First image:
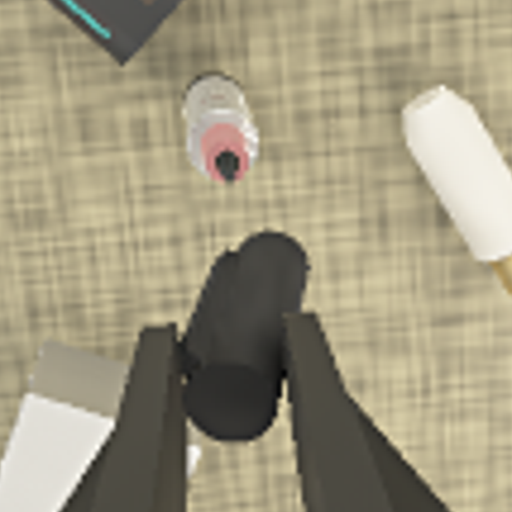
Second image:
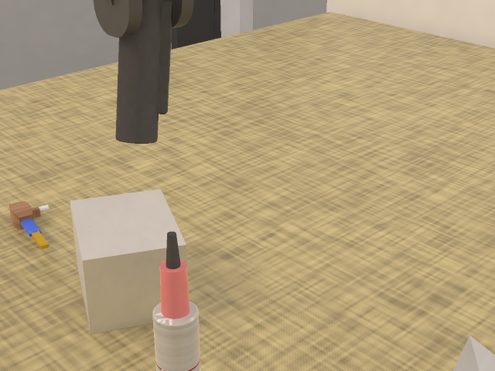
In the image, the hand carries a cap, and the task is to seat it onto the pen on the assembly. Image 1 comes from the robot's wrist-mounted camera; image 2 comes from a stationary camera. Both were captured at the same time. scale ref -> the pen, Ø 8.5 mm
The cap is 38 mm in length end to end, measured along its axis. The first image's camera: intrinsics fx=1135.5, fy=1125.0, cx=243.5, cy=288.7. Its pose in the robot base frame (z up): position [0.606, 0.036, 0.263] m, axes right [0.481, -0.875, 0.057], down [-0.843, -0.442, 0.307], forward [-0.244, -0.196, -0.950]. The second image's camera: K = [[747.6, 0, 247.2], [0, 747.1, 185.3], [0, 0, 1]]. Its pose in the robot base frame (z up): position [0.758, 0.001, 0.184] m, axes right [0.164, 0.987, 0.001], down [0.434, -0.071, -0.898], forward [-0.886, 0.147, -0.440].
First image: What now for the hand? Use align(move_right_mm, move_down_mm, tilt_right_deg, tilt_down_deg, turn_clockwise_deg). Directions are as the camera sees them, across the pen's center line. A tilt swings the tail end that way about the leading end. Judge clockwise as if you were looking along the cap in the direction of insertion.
align(-4.8, -7.6, 12, -8, 0)
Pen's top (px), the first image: (229, 174)
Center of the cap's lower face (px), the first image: (271, 264)
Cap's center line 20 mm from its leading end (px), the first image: (252, 329)
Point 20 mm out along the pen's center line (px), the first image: (235, 203)
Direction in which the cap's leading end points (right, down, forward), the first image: [0.15, -0.44, 0.89]
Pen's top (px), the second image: (171, 233)
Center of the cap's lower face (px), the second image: (136, 140)
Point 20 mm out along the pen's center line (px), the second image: (168, 168)
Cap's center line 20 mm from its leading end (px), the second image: (139, 64)
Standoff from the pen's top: 26.9 mm
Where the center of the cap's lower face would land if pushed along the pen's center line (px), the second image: (142, 228)
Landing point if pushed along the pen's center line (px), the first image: (258, 219)
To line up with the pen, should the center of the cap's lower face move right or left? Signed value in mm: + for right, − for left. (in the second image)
8.0
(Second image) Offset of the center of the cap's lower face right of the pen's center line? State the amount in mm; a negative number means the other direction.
-8.0
